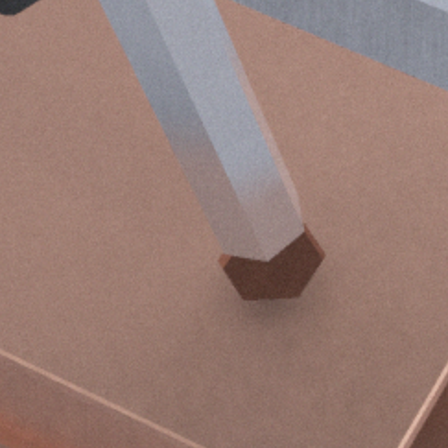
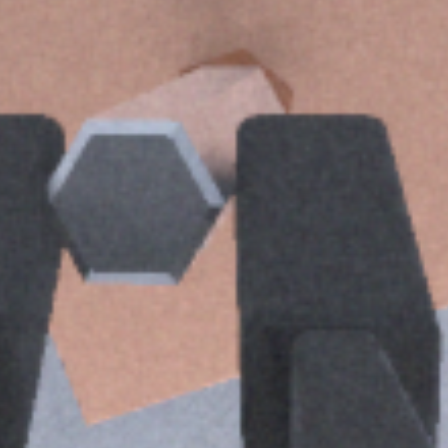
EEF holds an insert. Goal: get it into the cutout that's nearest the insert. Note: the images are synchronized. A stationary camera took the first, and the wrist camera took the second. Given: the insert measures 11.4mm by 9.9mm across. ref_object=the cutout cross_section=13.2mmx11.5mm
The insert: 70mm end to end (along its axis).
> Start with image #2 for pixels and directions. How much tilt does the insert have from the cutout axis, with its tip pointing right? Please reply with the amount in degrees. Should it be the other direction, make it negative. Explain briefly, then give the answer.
Tip at (231, 118)
50 mm back along its center line: (170, 169)
If it were straight, that would be at (214, 287)
The difference has a component of 44.0 px left
At about 14.15 px/mm, that's 44.0 / 14.15 = 3.1 mm
Its back end leans asin(3.1 / 50) = 4° that way, so its tip points right
Answer: 4
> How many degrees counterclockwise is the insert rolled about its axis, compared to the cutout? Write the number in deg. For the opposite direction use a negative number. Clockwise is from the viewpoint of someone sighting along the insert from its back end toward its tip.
-20
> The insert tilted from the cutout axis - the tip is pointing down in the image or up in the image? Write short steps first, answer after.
Tip at (231, 118)
50 mm back along its center line: (170, 169)
If it were straight, that would be at (214, 287)
The difference has a component of 113.8 px up in the image
At about 13.65 px/mm, that's 113.8 / 13.65 = 8.3 mm
Its back end leans asin(8.3 / 50) = 10° that way, so its tip points down in the image
Answer: down
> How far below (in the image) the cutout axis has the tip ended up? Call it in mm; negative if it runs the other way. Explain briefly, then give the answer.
Tip at (231, 118), cutout at (231, 111)
Gap along the axis ≈ 6.0 mm
Pushed straight in, it lands at (232, 103)
Its miss has a component of 7.9 px up in the image
Scale that way ≈ 9.79 px/mm
Offset = 7.9 / 9.79 = 0.8 mm
Answer: -0.8
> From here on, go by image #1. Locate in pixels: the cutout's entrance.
(271, 257)
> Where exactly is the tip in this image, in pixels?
(263, 227)
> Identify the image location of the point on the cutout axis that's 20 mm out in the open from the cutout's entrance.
(253, 170)
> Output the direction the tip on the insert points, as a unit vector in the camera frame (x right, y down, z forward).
[0.14, 0.65, 0.75]
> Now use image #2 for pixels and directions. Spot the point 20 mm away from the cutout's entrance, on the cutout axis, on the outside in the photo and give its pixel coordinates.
(225, 164)
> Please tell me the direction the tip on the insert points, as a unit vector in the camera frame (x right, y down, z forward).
[0.10, 0.00, 1.00]
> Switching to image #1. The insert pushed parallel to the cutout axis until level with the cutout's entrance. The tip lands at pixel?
(268, 253)
